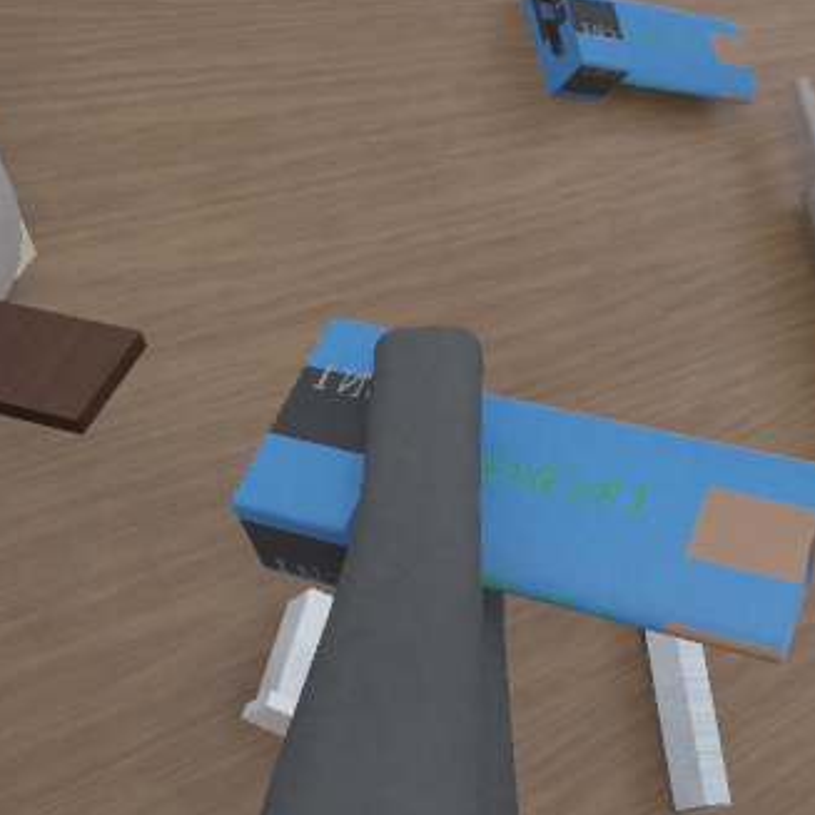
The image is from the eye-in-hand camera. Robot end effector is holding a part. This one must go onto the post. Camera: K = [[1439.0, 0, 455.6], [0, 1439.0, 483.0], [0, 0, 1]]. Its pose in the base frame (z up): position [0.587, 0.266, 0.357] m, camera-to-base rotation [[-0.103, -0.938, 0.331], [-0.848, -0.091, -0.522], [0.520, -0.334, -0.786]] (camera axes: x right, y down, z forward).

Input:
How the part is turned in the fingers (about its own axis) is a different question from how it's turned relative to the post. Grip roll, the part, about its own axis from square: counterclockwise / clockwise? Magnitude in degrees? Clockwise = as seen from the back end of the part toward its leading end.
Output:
counterclockwise, 5 degrees
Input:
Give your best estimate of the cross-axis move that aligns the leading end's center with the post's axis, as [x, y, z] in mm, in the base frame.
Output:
[1.5, -0.8, 0.1]
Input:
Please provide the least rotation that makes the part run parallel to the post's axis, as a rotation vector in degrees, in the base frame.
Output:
[1, 0, 0]
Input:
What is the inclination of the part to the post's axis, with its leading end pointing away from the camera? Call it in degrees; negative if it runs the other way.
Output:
+1
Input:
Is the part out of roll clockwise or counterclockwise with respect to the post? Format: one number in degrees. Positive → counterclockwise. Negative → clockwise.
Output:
+5
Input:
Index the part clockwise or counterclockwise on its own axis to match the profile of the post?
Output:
clockwise
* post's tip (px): (112, 382)
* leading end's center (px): (298, 441)
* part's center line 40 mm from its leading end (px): (728, 543)
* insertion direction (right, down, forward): [-0.92, -0.22, 0.32]
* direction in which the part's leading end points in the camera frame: [-0.91, -0.22, 0.34]
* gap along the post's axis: 21.0 mm
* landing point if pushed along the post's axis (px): (104, 395)
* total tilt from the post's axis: 1 degree
